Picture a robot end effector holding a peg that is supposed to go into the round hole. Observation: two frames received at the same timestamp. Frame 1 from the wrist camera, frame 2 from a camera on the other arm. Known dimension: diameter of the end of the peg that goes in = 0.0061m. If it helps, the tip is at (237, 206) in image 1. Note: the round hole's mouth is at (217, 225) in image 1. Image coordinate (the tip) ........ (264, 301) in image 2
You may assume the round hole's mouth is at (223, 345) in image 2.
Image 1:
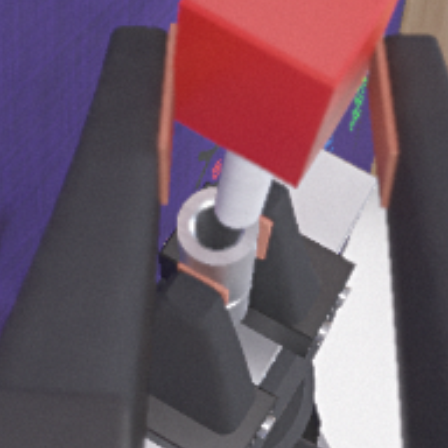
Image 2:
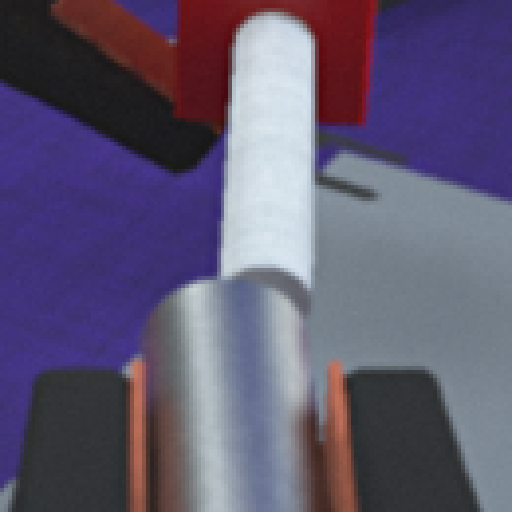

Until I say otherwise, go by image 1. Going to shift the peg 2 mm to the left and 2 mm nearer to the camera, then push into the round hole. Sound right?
Not yet. Tilt the peg's tail end 4 degrees to the left and 4 degrees nearer to the camera, pivoting on its tip. Then make that move, and guide it straight in.
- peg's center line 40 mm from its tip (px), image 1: (278, 57)
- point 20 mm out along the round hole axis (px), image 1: (219, 176)
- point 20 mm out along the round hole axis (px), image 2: (207, 169)
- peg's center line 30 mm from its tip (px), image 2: (274, 52)
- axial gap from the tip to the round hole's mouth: 3 mm
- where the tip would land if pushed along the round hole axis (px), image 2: (268, 329)
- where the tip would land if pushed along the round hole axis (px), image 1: (237, 212)
